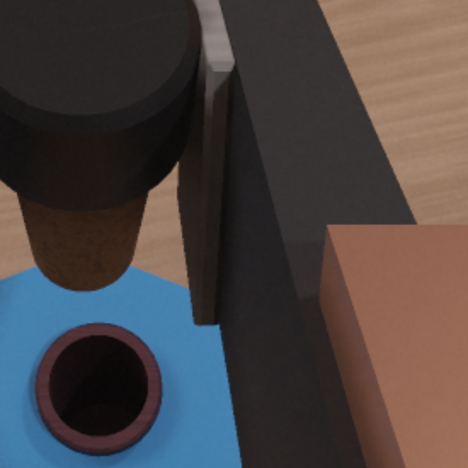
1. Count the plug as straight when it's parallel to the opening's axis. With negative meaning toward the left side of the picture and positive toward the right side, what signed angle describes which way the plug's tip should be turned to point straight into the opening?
+3°
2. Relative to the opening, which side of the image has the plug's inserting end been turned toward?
Left
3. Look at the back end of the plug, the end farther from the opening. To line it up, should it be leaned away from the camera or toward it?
Toward it
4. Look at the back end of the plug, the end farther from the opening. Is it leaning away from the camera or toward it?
Away
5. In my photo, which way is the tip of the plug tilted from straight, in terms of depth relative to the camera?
Toward the camera
